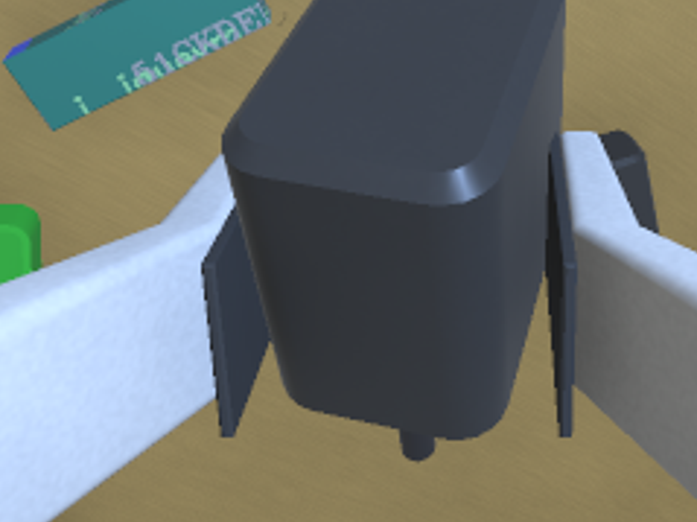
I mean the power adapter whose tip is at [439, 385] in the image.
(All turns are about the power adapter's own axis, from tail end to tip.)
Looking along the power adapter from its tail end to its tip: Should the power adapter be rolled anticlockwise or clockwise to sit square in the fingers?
anticlockwise
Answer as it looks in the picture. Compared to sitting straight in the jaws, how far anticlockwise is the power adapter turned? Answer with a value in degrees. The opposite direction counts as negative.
-14
